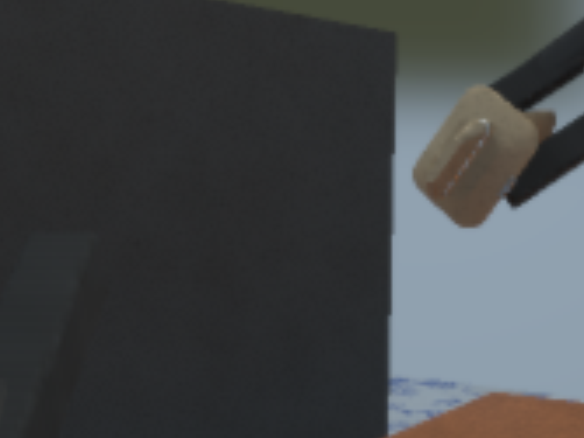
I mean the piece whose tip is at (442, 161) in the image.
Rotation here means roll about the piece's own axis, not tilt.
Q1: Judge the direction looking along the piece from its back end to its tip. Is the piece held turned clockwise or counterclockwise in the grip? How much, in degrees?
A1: 14° clockwise
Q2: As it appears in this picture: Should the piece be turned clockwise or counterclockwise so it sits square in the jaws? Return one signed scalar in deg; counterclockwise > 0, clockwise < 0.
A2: -14
